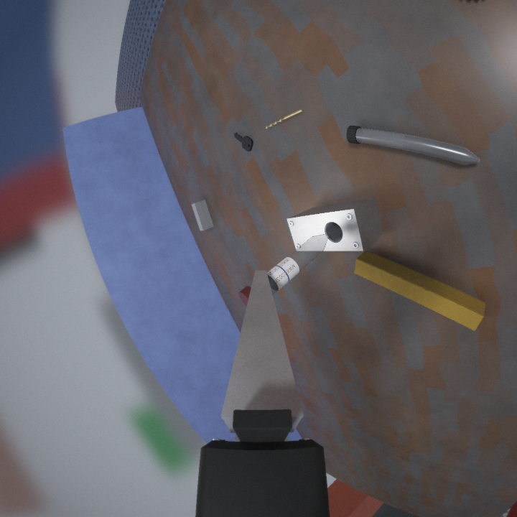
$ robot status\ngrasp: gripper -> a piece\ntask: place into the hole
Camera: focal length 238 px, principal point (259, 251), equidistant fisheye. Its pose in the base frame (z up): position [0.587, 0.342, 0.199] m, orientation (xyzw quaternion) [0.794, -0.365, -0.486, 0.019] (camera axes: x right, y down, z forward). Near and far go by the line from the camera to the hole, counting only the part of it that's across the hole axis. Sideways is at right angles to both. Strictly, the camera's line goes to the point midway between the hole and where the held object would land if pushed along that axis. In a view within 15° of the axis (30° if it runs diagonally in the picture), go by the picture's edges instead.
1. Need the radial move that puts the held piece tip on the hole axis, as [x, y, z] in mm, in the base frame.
[-1.3, -0.2, 0.0]
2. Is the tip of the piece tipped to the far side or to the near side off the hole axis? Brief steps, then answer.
If it were straight, the piece would be seen about 42° from end-on
It's seen about 51° from end-on
Its tail end leans 51 - 42 = 9° to the far side, so its tip points to the near side
So: near side
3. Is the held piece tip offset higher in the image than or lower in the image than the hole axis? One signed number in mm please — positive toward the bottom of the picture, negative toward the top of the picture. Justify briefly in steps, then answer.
Tip at (326, 235), hole at (333, 232)
Gap along the axis ≈ 10.7 mm
Pushed straight in, it lands at (334, 231)
Its miss has a component of 0.6 px toward the top of the picture
Scale that way ≈ 1.17 px/mm
Offset = 0.6 / 1.17 = 0.5 mm
So: -0.5
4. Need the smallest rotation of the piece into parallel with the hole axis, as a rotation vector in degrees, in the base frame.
[-5, 11, 0]
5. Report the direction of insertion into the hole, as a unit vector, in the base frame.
[0.00, 0.00, -1.00]
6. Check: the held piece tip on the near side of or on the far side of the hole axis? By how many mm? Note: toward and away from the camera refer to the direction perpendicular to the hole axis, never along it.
near side, 1.2 mm
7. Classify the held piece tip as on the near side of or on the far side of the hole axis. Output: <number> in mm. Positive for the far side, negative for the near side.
-1.2
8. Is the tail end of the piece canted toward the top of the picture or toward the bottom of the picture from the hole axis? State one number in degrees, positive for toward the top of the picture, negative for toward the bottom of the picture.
-8
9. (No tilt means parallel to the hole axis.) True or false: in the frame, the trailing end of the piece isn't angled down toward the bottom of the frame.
False
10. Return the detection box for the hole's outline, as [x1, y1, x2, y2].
[325, 222, 341, 241]
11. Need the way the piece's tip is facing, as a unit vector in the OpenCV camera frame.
[0.74, -0.54, 0.40]
